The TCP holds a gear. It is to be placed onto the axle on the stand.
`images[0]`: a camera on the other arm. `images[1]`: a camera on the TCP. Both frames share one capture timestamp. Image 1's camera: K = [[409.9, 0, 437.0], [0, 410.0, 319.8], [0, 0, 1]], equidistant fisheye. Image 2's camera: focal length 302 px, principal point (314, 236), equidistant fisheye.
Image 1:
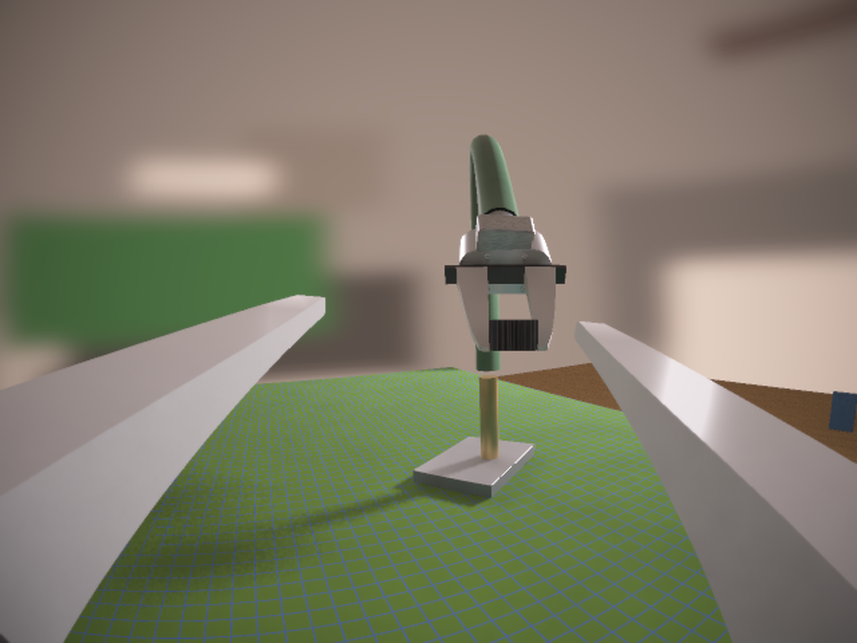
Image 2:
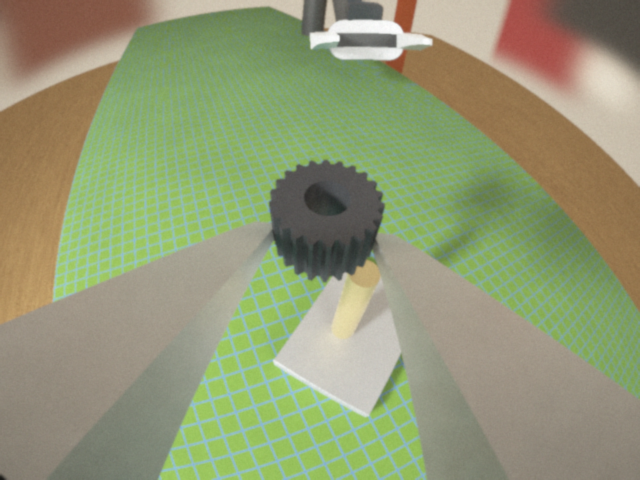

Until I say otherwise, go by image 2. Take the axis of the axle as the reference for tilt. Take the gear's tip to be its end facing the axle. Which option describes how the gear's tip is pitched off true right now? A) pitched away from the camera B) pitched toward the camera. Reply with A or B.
A
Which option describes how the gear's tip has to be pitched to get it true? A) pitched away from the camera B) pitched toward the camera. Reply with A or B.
B
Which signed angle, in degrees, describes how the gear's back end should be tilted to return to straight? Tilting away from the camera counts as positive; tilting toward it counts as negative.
+4.2°
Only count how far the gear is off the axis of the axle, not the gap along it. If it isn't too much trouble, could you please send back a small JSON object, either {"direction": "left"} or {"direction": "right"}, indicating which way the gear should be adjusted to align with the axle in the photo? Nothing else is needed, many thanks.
{"direction": "right"}
